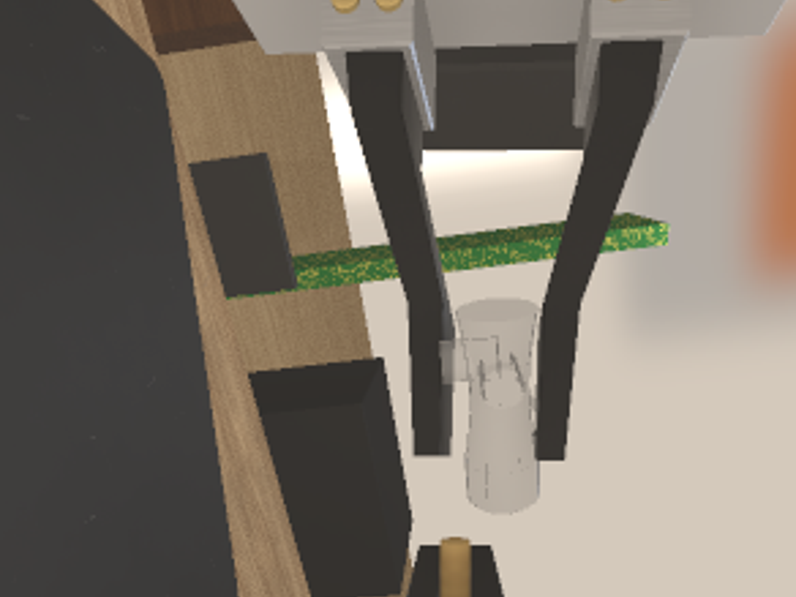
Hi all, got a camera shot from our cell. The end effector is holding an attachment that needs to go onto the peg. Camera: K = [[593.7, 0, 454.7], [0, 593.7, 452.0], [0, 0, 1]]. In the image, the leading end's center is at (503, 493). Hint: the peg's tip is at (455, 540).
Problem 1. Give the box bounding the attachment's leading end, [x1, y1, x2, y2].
[467, 474, 539, 514]
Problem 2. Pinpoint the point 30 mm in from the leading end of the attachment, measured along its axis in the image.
(498, 359)
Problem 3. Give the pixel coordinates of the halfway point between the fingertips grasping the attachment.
(490, 458)
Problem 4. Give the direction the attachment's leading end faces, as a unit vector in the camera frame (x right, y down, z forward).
[0.07, 0.87, 0.49]
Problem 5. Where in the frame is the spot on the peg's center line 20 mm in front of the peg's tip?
(455, 447)
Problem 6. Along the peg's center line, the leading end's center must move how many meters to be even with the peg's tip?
0.010 m
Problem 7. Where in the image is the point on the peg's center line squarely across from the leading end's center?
(455, 492)
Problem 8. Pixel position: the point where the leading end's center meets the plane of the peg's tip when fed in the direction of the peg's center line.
(502, 542)
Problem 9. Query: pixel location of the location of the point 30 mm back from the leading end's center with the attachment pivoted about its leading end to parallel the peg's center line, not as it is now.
(503, 349)
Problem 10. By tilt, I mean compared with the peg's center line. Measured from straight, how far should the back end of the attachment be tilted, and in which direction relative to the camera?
25.8°, away from the camera
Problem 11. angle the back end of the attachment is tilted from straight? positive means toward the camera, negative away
+25.8°
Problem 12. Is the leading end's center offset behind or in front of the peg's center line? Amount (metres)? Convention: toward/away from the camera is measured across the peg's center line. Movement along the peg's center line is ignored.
Unclear from this view: probably between 0.012 m in front and 0.000 m. I'd look again from closer, or from another side.
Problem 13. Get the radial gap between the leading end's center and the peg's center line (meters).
0.010 m
